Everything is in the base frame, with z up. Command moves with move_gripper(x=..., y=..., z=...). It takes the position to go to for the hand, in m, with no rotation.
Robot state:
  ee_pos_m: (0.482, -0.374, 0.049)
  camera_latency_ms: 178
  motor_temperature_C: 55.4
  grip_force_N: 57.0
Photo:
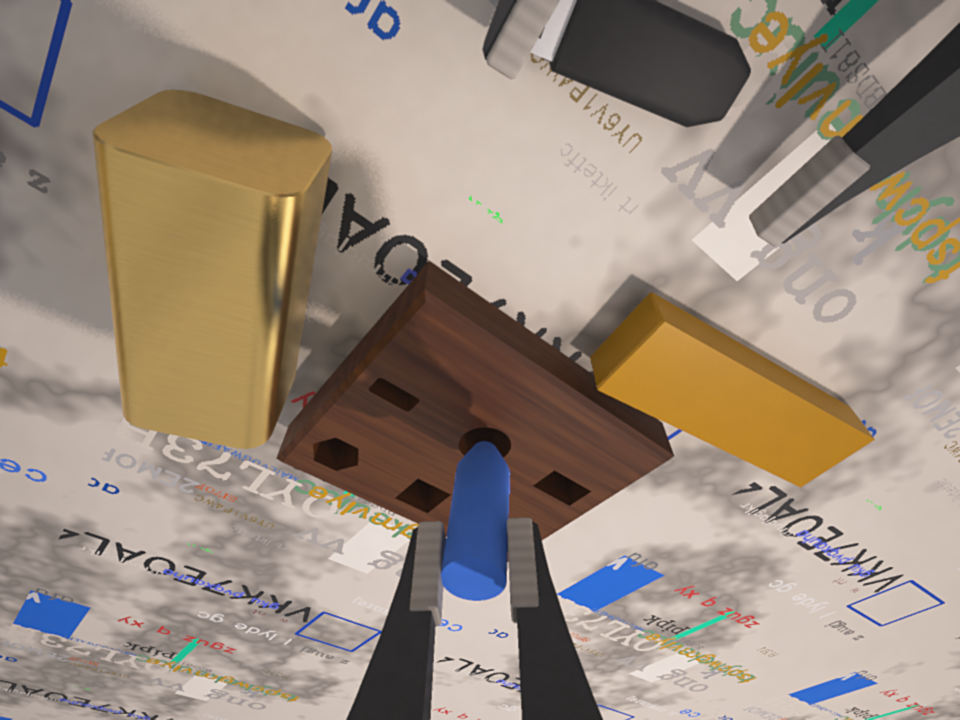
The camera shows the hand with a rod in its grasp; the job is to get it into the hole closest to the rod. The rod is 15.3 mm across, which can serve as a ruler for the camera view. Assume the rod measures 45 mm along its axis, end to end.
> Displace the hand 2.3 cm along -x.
move_gripper(x=0.459, y=-0.374, z=0.049)

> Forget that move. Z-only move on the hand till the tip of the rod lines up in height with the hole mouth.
move_gripper(x=0.482, y=-0.374, z=0.047)

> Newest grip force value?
57.0 N
